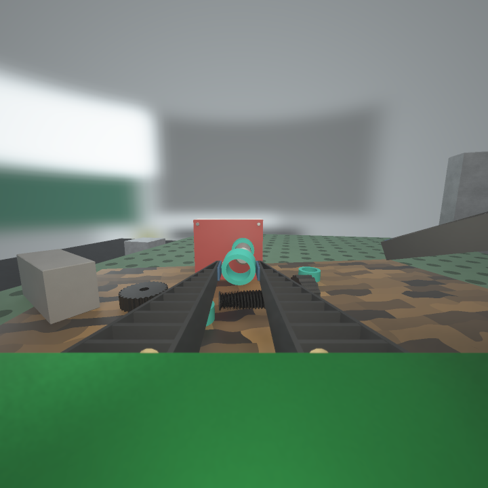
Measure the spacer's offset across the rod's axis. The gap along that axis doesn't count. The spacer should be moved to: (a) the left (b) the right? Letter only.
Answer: b
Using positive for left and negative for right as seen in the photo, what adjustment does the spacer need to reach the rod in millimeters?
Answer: -3.6 mm
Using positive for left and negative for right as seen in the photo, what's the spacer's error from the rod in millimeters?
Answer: +3.6 mm
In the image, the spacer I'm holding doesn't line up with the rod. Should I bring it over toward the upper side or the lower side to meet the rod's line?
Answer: lower
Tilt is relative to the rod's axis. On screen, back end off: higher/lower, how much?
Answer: Lower, 11°
